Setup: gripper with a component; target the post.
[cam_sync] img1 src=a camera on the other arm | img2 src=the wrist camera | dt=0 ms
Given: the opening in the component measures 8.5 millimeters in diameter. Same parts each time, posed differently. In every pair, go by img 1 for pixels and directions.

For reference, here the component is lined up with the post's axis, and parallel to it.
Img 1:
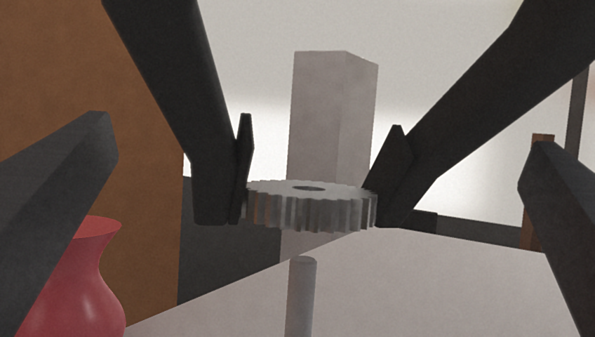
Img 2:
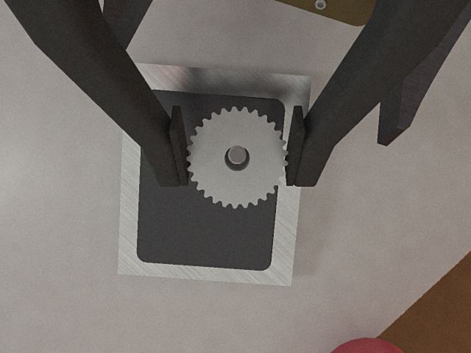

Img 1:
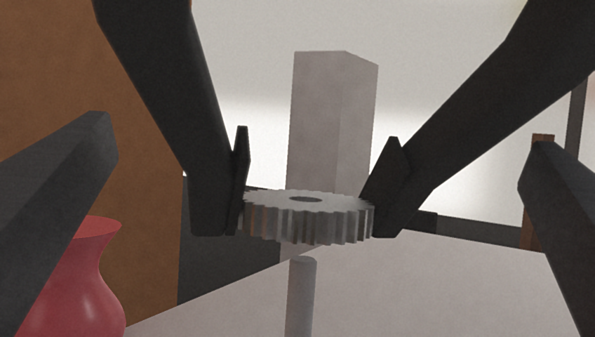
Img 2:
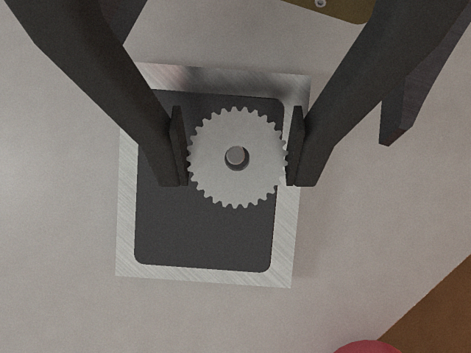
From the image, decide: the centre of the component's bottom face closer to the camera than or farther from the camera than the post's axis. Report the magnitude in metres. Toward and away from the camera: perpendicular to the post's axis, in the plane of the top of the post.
0.000 m
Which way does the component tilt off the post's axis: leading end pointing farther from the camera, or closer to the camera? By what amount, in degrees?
0 deg
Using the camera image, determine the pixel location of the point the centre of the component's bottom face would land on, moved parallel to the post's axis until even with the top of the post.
(301, 258)
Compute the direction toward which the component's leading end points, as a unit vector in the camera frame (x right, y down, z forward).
[-0.07, 0.99, 0.09]

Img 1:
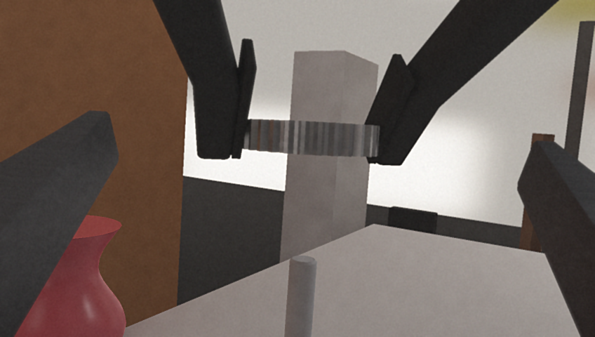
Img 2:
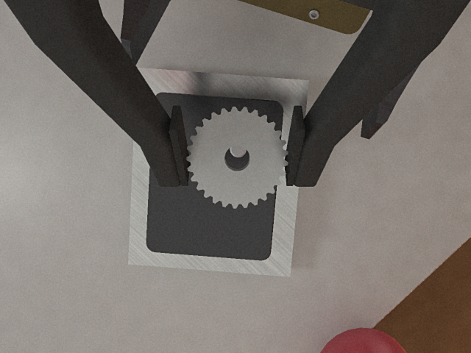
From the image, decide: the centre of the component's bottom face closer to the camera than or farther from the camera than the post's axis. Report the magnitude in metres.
Farther, 0.002 m
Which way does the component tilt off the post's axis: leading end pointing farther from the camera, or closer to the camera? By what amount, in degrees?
Closer, 1 deg
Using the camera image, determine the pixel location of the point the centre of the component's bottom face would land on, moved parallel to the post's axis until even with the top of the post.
(301, 256)
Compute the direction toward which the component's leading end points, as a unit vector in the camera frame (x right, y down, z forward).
[-0.05, 1.00, 0.08]
